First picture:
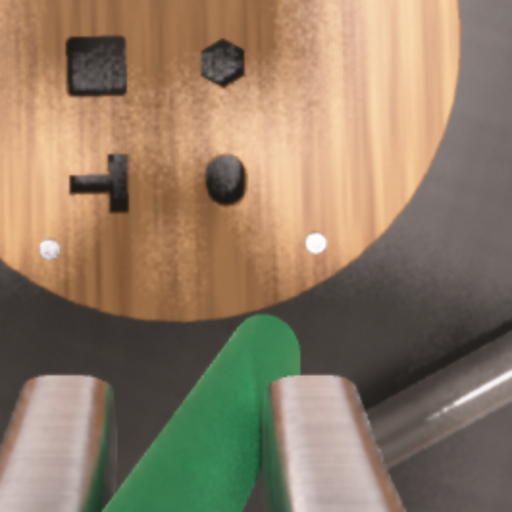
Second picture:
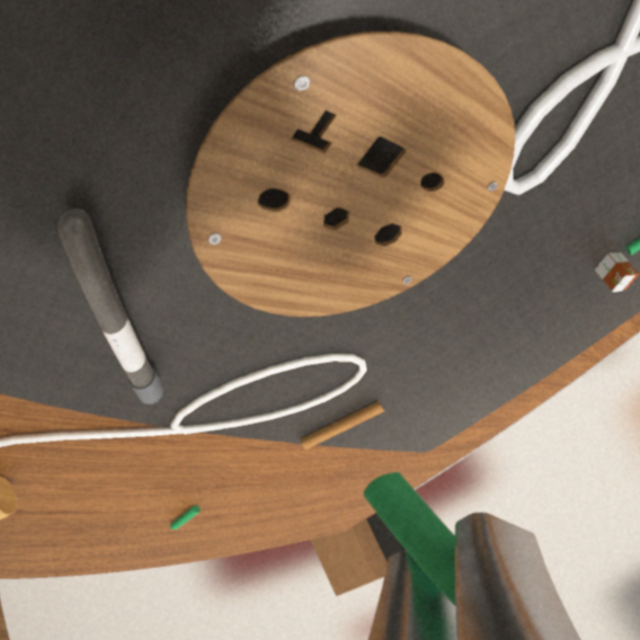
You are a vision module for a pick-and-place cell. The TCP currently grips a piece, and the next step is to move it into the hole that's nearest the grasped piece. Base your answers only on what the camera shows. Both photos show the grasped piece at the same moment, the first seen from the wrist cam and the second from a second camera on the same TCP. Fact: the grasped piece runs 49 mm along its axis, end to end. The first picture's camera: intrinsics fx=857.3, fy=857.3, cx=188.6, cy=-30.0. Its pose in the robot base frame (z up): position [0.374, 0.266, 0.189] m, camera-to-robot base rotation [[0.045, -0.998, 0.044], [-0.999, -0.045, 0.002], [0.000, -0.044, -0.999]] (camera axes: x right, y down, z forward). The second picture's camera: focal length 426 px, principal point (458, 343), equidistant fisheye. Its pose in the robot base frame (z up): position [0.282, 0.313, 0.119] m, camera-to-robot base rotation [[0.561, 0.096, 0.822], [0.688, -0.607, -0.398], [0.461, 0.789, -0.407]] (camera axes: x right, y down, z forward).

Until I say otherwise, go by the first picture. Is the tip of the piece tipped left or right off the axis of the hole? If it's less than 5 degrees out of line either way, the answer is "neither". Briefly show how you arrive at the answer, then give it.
Tip at (266, 360)
20 mm back along its center line: (207, 460)
If it were straight, that would be at (290, 469)
The difference has a component of 81.4 px left
At about 13.09 px/mm, that's 81.4 / 13.09 = 6.2 mm
Its tail end leans asin(6.2 / 20) = 18° that way, so its tip points right
Answer: right

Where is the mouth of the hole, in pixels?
(226, 181)

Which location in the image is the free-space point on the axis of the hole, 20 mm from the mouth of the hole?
(231, 204)

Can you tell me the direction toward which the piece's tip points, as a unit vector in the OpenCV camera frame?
[0.31, 0.05, 0.95]

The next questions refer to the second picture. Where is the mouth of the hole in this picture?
(274, 200)

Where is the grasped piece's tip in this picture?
(382, 485)

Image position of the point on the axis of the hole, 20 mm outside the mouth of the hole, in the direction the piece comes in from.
(288, 244)

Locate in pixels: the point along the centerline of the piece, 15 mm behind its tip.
(432, 544)

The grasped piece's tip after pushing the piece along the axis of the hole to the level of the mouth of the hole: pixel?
(272, 201)

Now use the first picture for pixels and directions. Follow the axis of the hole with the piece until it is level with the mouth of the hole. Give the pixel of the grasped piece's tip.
(227, 182)

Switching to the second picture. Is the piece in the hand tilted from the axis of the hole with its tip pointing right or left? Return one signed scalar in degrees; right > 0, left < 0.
-13
